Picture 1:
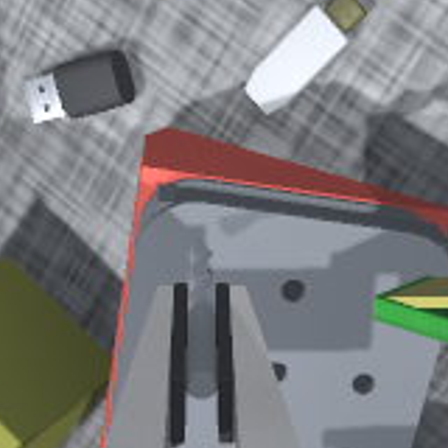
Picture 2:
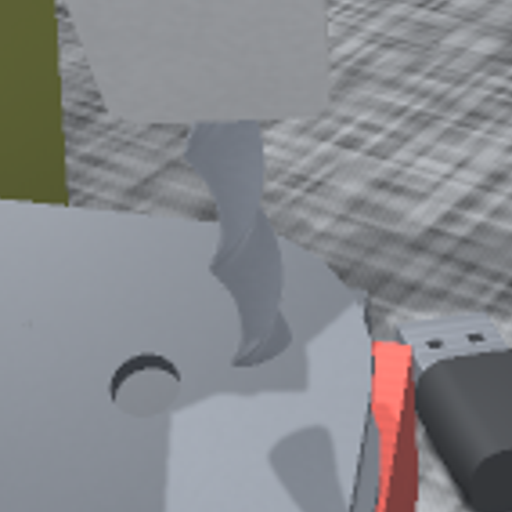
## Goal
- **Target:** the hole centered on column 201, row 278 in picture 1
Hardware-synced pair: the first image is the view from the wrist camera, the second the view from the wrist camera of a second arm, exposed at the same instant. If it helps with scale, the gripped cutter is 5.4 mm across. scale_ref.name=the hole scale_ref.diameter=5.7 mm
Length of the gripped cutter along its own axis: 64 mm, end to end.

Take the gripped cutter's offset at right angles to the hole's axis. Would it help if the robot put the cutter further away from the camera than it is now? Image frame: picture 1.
Yes
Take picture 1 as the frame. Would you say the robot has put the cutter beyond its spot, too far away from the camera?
No
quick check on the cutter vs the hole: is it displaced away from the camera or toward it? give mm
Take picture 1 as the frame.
toward the camera, 10 mm
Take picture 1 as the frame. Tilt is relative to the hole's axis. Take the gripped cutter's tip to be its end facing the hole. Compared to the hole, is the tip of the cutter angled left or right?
Right.
